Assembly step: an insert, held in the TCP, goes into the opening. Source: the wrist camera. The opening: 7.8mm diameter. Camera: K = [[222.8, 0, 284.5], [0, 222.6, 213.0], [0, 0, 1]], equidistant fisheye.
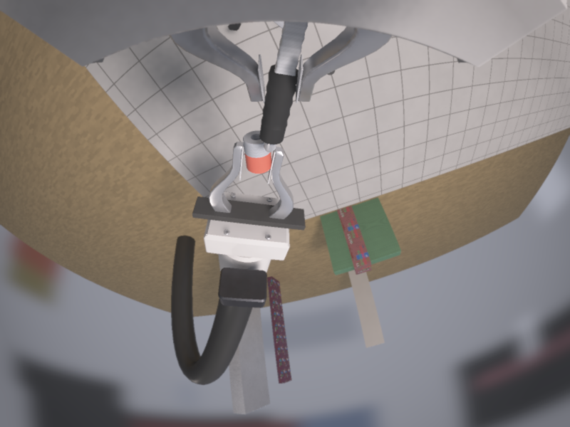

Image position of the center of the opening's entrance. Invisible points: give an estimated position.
(256, 136)

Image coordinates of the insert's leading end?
(269, 149)

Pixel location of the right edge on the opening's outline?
(262, 136)

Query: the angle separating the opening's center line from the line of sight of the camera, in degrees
59°

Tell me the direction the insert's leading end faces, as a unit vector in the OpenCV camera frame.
[-0.18, 0.54, 0.82]

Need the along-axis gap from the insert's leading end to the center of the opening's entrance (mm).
1.6 mm

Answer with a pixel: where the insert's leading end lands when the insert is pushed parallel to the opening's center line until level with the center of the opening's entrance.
(269, 151)

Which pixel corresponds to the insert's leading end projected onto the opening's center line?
(256, 134)

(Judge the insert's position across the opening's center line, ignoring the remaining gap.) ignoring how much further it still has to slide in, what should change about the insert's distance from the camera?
make it farther

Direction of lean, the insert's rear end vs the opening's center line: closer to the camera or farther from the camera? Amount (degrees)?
Closer, 7°

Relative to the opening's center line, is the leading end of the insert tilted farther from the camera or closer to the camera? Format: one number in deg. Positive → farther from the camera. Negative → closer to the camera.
+7

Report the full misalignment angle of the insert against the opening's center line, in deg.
11°
